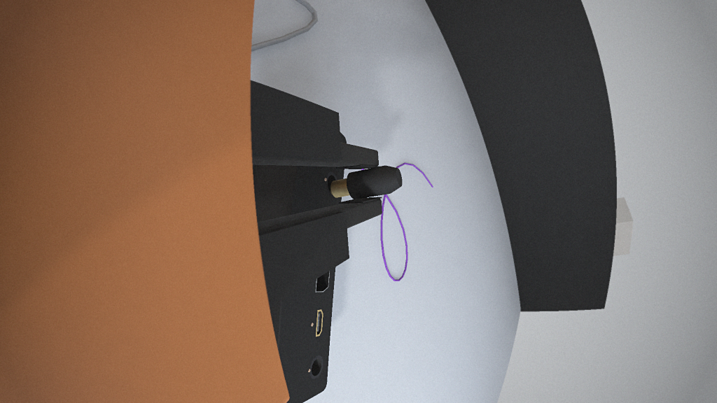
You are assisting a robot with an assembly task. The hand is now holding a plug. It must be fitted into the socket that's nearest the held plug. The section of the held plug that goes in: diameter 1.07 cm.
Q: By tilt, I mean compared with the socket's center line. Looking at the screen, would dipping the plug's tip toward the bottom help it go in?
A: No

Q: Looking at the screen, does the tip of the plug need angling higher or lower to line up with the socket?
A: Higher

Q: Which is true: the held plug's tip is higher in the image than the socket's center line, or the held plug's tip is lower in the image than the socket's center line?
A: Lower

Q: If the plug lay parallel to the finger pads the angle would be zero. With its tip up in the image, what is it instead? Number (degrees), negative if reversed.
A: -6.2

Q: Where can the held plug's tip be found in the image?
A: (333, 189)

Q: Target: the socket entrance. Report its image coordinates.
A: (332, 184)

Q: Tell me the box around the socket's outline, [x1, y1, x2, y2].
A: [327, 175, 336, 193]

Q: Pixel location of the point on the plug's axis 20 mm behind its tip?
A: (362, 184)

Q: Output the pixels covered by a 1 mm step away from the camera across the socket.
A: 0.8

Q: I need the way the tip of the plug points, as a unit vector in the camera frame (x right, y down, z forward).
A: [-0.90, 0.14, 0.41]

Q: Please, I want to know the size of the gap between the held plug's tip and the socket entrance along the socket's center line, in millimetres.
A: 1

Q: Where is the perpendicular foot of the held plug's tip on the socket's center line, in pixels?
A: (332, 183)

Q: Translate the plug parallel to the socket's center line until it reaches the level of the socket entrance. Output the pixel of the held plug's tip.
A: (332, 189)
